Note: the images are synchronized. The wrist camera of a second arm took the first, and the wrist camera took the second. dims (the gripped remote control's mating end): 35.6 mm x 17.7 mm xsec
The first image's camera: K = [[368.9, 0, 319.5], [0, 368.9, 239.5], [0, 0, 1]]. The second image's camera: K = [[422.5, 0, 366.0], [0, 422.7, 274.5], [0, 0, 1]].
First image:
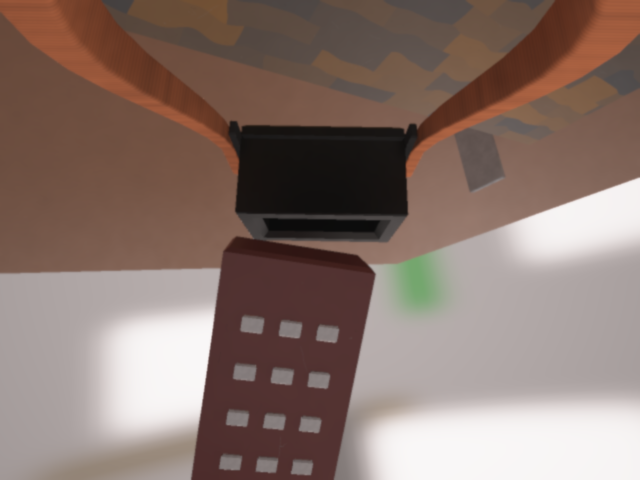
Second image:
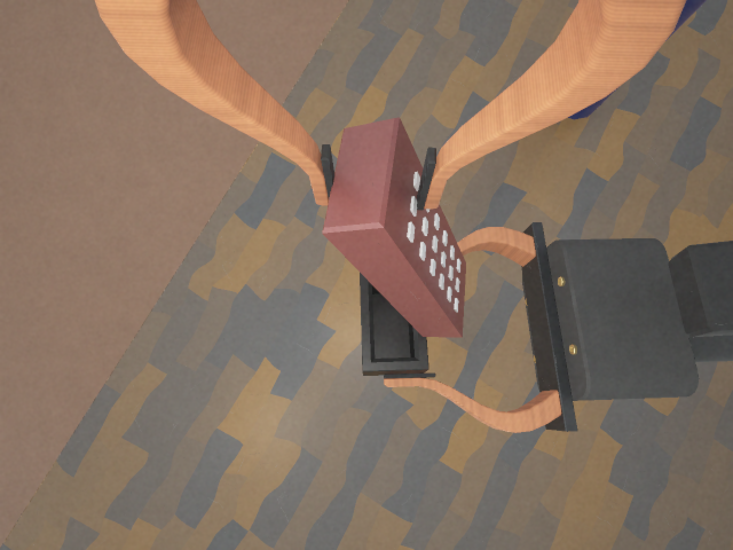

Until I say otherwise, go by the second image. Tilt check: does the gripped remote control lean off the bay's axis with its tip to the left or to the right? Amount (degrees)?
right, 23 degrees

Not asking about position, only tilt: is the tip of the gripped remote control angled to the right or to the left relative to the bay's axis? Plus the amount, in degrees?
right, 23 degrees

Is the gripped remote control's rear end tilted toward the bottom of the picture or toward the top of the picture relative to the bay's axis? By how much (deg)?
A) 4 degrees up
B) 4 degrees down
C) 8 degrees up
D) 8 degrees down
C

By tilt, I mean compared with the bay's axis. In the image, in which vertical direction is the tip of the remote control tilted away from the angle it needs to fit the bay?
Down

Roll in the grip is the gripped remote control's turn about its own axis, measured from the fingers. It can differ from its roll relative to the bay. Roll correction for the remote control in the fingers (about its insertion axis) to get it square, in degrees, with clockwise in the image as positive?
-6°

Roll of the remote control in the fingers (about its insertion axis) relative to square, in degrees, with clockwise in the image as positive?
6°

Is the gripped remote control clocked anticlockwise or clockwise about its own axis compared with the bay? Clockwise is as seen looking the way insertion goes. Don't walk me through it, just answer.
clockwise

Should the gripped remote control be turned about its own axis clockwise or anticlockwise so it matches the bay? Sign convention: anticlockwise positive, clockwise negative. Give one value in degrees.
9

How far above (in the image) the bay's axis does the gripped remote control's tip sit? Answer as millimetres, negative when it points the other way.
6.0
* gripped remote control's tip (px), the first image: [300, 251]
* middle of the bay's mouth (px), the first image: [321, 229]
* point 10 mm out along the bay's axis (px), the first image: [320, 260]
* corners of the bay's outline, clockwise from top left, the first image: [259, 219], [383, 222], [374, 238], [268, 236]
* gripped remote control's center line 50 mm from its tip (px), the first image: [269, 429]
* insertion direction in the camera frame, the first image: [0.02, -0.97, 0.25]
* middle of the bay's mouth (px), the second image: [393, 318]
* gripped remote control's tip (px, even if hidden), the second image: [445, 300]
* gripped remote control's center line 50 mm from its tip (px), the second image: [412, 249]
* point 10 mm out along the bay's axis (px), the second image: [394, 314]
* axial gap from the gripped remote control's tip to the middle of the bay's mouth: 12.5 mm
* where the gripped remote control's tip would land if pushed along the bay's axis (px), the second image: [441, 306]
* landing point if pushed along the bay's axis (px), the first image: [301, 204]

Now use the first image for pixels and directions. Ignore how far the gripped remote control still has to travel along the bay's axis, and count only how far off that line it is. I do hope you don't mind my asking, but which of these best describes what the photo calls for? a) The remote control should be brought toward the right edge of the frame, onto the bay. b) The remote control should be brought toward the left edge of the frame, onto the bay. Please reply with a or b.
a

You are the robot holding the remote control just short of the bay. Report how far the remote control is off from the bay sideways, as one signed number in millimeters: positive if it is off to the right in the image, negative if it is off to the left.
-5.8 mm
